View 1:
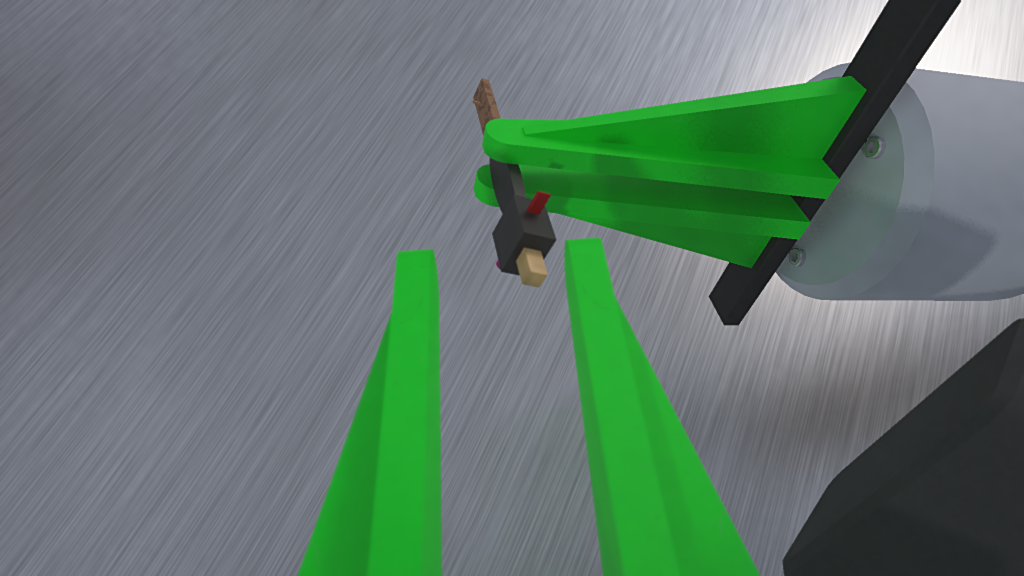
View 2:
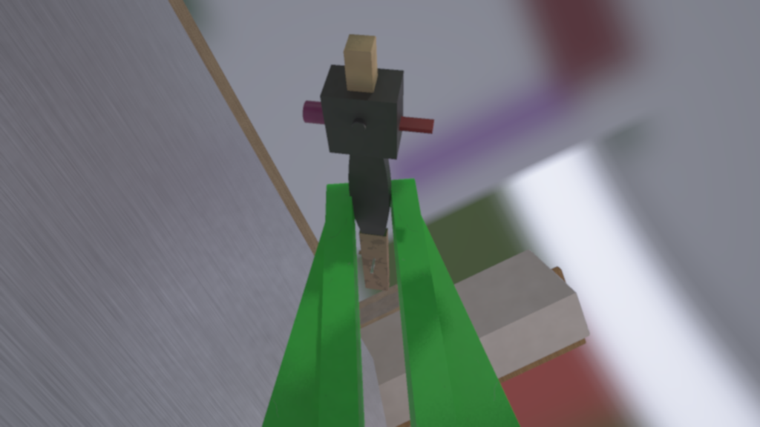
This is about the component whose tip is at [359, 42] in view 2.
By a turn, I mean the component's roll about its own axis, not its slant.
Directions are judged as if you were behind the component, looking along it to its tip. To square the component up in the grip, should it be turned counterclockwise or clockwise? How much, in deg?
Clockwise, 13°

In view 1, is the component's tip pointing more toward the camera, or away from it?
Toward

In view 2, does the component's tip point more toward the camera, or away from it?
Toward
